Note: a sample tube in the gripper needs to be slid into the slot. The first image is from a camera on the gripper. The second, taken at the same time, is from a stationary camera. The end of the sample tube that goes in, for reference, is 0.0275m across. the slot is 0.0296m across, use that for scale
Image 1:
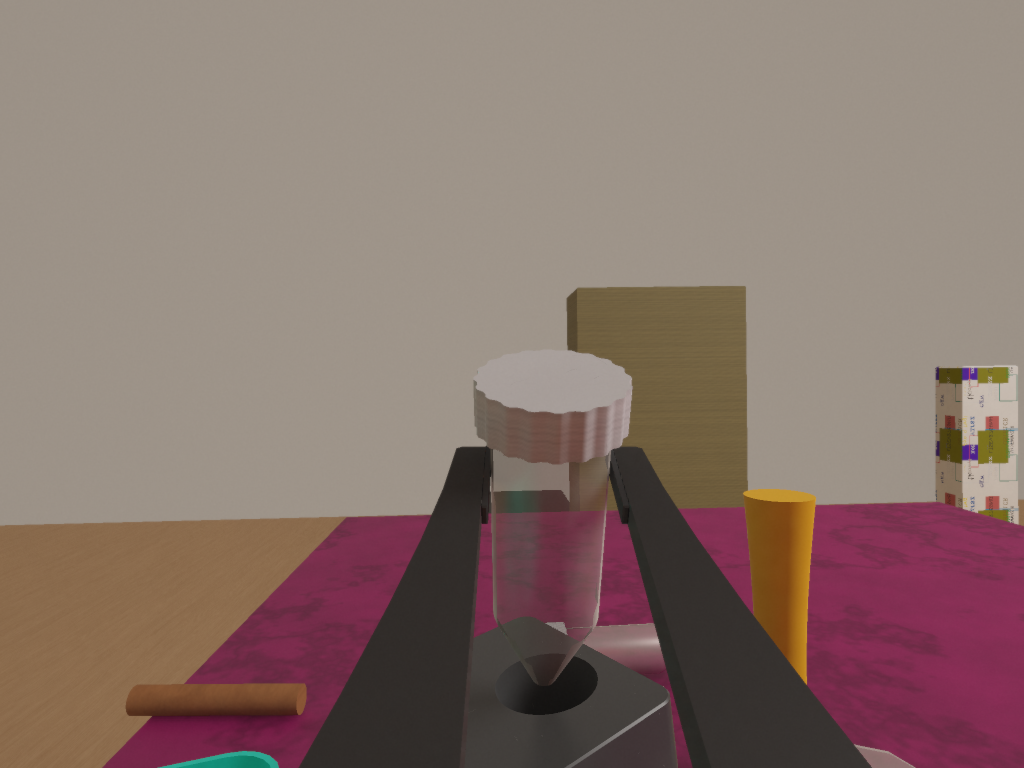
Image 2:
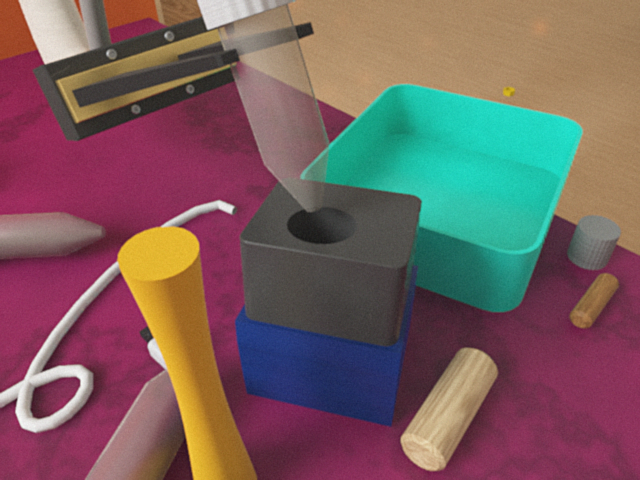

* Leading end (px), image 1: (543, 675)
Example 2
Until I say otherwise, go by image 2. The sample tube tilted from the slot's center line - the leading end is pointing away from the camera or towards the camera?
Towards
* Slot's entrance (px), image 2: (321, 224)
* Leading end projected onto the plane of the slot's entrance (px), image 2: (314, 219)
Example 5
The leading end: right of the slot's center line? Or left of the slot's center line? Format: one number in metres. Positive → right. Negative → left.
-0.0033
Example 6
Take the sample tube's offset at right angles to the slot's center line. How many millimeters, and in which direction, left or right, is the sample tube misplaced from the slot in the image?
3.3 mm, left
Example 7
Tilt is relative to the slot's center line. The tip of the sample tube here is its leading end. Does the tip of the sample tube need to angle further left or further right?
Further left
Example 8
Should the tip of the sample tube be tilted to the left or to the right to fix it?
The tip should be tilted to the left.
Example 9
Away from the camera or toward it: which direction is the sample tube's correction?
Toward the camera.
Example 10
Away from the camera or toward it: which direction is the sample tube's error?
Away from the camera.
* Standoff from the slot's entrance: 0.0052 m
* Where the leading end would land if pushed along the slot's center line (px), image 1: (546, 693)
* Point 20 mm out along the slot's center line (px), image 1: (537, 615)
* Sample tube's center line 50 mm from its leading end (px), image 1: (548, 528)
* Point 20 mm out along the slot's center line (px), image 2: (322, 182)
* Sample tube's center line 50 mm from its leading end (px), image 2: (276, 92)
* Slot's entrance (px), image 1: (546, 681)
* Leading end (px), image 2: (314, 208)
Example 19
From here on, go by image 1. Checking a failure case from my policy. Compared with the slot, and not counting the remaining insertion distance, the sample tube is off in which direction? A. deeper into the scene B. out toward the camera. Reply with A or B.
B
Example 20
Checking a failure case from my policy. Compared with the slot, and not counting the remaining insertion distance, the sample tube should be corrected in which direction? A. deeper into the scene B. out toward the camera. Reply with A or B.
A
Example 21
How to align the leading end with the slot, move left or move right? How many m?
Right, 0.0005 m
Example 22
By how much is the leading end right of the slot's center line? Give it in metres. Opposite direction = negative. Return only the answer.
-0.0005
